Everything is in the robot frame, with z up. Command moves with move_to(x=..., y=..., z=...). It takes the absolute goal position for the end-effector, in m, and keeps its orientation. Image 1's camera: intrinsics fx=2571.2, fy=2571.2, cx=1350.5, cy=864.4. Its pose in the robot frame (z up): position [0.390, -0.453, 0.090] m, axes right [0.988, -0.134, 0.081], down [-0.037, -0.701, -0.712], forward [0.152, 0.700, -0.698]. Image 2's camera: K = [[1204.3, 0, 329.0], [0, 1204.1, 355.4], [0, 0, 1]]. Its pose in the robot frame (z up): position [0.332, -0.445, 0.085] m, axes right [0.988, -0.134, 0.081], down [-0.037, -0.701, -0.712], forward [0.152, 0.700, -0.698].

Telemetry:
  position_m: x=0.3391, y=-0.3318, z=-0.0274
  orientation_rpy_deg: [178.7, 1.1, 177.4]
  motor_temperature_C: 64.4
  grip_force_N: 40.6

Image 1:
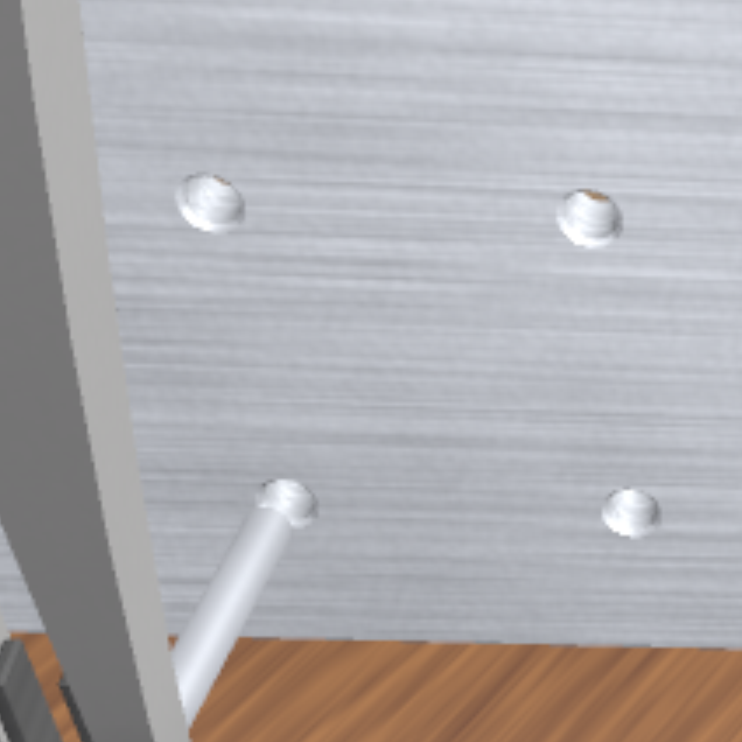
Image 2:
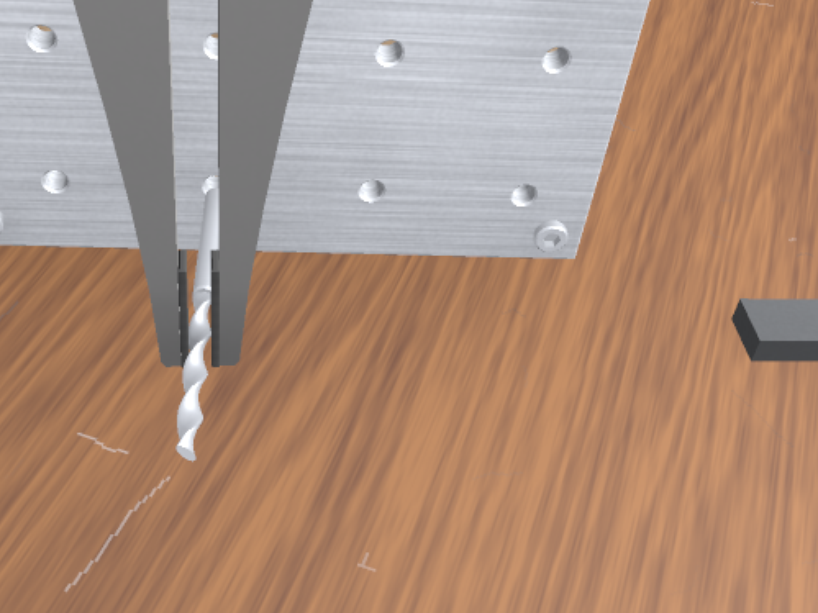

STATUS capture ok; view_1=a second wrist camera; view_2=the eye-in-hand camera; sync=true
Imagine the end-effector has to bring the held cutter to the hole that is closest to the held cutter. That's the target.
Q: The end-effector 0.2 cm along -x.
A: move_to(x=0.3371, y=-0.3318, z=-0.0274)
